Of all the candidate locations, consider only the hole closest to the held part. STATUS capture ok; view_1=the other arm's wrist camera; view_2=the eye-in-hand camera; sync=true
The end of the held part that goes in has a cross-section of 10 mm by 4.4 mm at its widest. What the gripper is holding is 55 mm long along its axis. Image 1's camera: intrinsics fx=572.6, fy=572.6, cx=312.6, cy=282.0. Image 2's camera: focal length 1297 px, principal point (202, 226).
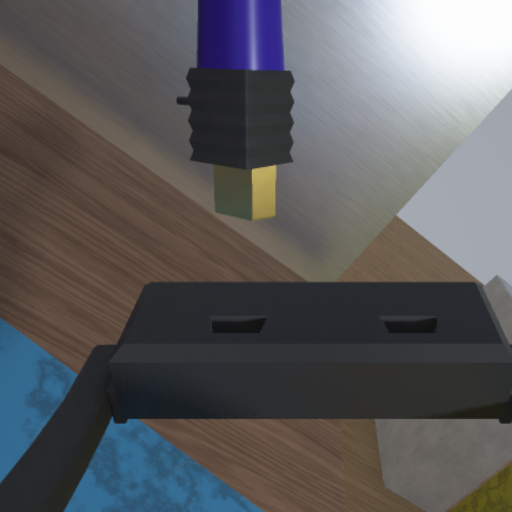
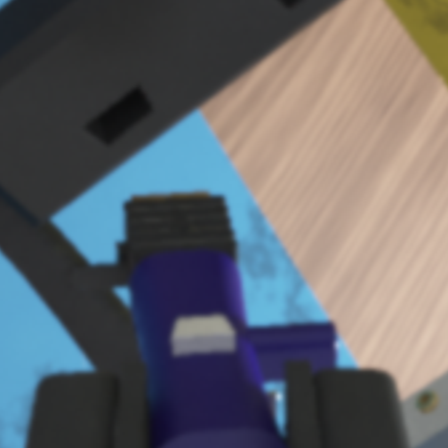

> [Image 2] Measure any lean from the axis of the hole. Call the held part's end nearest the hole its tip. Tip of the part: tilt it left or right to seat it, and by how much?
Left by 3°

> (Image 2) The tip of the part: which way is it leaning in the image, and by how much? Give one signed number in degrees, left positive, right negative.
-3°

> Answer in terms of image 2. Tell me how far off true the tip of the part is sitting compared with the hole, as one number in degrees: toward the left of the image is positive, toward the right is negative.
-3°

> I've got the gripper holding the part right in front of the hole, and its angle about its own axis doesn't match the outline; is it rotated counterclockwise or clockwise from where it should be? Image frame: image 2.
It's rotated 37° clockwise from where it should be.

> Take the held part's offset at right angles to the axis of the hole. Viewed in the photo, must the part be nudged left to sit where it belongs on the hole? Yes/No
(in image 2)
Yes

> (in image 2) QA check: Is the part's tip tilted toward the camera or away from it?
The tip is tilted 11° away from the camera.

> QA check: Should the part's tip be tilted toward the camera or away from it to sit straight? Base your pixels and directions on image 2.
The tip should be tilted 11° toward the camera.
